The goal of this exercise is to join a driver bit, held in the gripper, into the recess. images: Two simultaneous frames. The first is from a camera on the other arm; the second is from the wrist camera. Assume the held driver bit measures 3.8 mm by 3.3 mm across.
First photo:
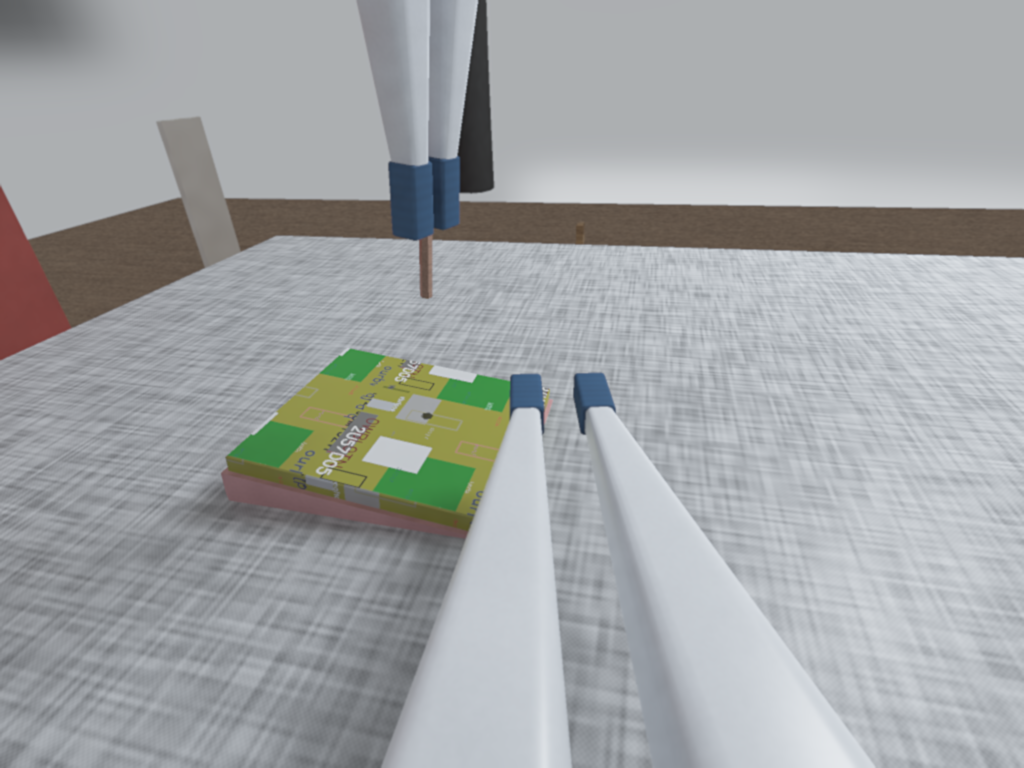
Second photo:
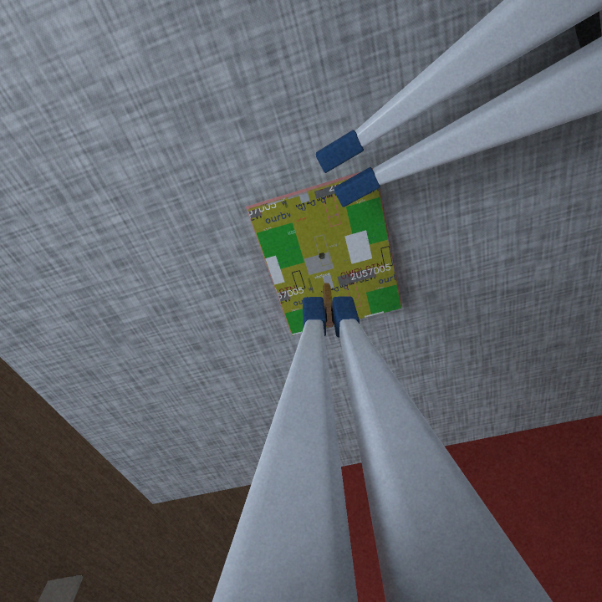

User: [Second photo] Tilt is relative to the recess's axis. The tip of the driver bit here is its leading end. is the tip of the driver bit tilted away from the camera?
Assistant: no
